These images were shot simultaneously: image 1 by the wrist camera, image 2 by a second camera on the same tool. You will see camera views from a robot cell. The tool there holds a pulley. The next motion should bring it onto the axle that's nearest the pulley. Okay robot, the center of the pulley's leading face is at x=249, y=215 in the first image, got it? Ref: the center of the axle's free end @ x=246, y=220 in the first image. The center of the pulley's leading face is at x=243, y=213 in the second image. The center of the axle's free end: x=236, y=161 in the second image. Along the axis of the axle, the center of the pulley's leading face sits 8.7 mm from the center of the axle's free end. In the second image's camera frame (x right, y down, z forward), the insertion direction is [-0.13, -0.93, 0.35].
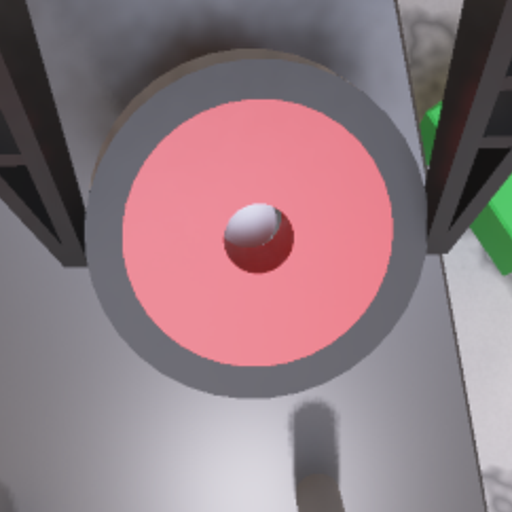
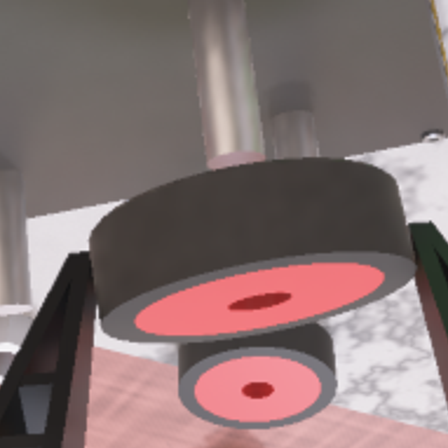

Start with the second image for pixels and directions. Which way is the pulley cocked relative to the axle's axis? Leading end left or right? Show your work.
Leading end at x=243, y=213
10 mm back along its center line: x=256, y=282
If it were straight, that would be at x=252, y=282
The difference has a component of 3.9 px right
At about 7.3 px/mm, that's 3.9 / 7.3 = 0.5 mm
Its back end leans asin(0.5 / 10) = 3° that way, so its leading end points left
Final answer: Left
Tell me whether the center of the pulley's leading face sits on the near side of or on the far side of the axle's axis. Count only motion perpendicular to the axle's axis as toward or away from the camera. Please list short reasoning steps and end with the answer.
The second image: leading end at x=243, y=213, axle at x=236, y=161
The first image: leading end at x=249, y=215, axle at x=246, y=220
Let g be the gap along the axis, d the offset away from the second image's camera, and s the offset to the right in the second image
s ≈ 0.1 mm
In the second image it looks 7.3 mm out along the axis: 0.95 g + 0.32 d = 7.3
In the first image it looks -0.6 mm out along the axis: 0.24 g + 0.96 d + 0.12 s = -0.6
Solving: g = 8.6 mm, d = -2.8 mm
Final answer: Near side
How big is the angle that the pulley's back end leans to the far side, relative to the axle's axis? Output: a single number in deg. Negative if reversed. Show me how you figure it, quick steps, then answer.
Leading end at x=243, y=213
10 mm back along its center line: x=256, y=282
If it were straight, that would be at x=252, y=282
The difference has a component of 0.0 px to the near side
At about 1.7 px/mm, that's 0.0 / 1.7 = 0.0 mm
Its back end leans asin(0.0 / 10) = 0° that way
Final answer: 0
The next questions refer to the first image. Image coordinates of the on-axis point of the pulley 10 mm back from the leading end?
x=256, y=233
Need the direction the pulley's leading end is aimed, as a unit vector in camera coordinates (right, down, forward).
[-0.10, -0.41, 0.91]
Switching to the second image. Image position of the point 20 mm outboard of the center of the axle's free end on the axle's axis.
x=253, y=296
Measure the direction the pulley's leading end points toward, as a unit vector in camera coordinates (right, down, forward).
[-0.18, -0.92, 0.35]
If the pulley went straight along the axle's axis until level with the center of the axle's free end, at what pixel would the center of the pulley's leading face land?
x=236, y=155
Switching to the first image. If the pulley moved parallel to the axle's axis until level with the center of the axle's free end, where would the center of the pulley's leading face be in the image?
x=246, y=201
